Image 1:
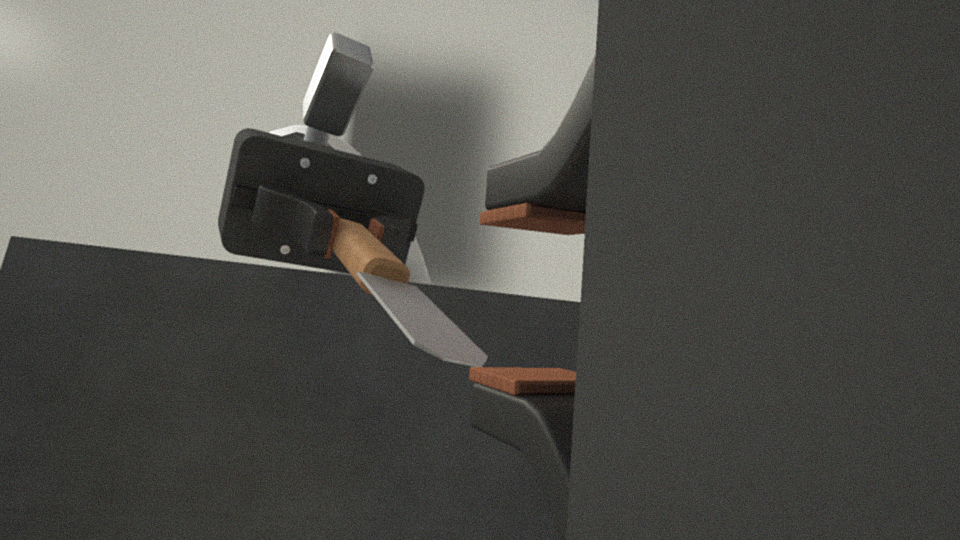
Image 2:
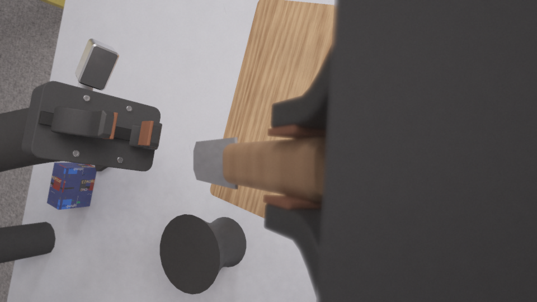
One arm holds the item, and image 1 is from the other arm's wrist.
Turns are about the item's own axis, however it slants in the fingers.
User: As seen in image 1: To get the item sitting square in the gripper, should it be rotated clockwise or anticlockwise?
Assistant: Anticlockwise
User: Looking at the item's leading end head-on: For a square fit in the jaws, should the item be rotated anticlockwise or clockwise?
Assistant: Anticlockwise
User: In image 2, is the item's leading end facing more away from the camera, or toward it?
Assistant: Away
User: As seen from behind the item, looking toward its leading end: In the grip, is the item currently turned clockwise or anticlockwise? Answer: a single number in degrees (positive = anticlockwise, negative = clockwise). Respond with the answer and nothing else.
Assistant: 5
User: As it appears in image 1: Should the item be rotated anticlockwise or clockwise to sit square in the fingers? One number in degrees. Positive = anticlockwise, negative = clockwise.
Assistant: 5
